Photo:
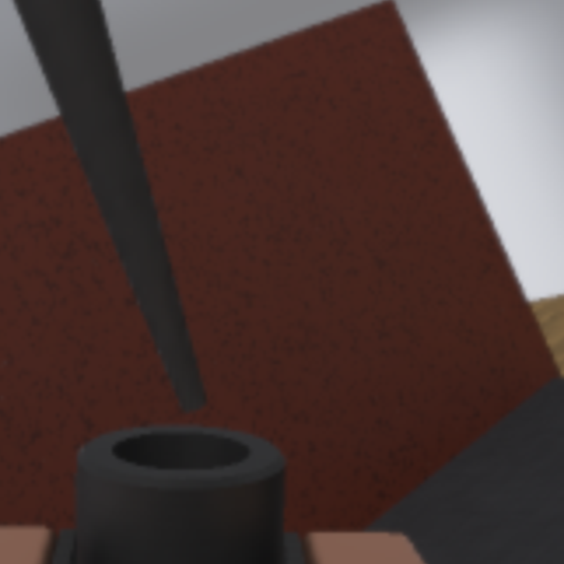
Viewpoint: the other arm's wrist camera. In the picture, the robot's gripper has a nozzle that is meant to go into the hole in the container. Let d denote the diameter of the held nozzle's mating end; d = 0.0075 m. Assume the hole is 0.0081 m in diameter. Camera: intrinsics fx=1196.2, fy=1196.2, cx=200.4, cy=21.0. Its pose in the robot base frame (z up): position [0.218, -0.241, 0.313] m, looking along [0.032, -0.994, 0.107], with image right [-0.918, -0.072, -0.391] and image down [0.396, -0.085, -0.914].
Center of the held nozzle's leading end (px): (194, 405)
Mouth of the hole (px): (181, 450)
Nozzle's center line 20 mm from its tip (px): (80, 66)
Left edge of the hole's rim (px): (111, 448)
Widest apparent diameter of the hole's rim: 139 px
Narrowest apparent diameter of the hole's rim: 38 px
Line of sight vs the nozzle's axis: 69 degrees
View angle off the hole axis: 75 degrees
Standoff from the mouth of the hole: 3.4 mm
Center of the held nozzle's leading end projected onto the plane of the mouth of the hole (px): (193, 469)

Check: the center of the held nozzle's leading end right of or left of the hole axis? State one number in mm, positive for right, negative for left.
0.7

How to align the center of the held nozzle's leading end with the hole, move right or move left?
Left

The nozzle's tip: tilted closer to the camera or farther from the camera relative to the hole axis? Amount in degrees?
Farther, 9 degrees

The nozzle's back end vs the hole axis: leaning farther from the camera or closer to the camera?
Closer

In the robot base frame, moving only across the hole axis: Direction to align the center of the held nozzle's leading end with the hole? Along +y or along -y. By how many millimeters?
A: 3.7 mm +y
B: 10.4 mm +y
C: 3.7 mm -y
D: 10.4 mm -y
C

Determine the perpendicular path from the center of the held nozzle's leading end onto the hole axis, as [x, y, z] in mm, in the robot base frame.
[0.9, -3.7, 0.4]

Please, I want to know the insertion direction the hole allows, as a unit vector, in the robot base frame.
[0.41, 0.00, -0.91]

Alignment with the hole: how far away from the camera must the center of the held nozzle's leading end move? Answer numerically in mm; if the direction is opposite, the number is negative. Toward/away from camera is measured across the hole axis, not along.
3.8

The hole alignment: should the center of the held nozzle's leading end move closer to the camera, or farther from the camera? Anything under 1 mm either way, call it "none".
Farther

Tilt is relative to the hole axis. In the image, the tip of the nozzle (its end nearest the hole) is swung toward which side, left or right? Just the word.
right

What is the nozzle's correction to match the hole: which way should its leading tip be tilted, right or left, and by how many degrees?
Left, 19 degrees
